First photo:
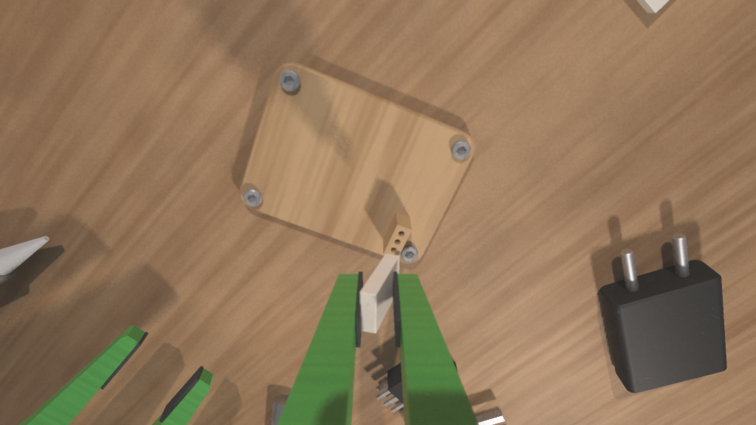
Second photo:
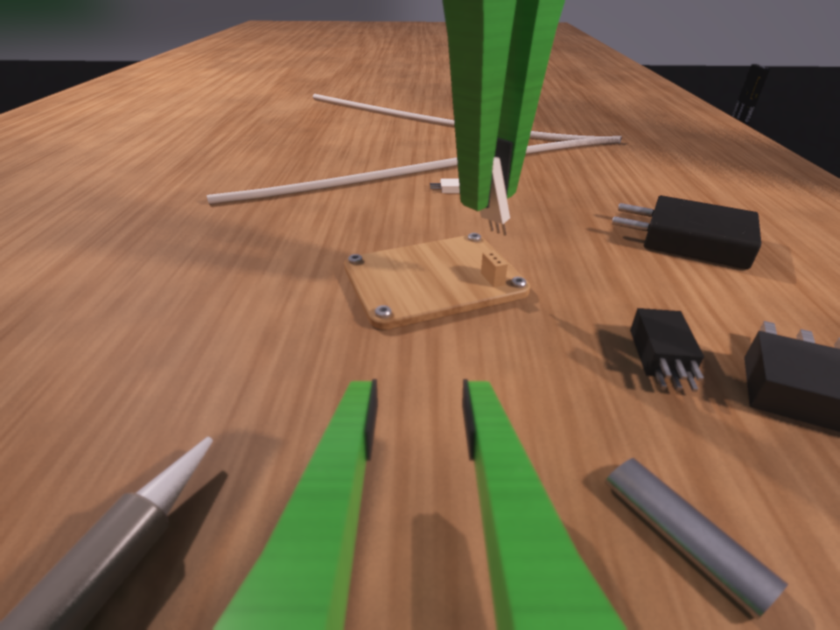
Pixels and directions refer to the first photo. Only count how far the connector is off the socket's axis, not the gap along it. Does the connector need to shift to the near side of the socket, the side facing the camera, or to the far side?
near
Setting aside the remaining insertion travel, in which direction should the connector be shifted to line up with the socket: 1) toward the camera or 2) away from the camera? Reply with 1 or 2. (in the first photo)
1
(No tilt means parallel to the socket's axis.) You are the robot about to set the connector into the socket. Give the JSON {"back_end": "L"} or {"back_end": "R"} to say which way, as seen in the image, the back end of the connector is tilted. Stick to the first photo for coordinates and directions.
{"back_end": "L"}
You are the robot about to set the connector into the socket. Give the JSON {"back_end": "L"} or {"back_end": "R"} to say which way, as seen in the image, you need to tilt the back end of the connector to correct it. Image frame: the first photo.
{"back_end": "R"}
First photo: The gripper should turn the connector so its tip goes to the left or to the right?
So the tip goes to the left.
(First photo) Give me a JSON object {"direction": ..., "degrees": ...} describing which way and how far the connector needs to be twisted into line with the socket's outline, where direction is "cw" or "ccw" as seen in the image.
{"direction": "cw", "degrees": 22}
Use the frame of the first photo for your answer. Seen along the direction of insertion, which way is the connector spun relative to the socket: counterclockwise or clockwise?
It's spun counterclockwise.
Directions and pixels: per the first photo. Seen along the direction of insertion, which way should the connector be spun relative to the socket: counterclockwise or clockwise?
It should be spun clockwise.
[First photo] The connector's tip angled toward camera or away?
away
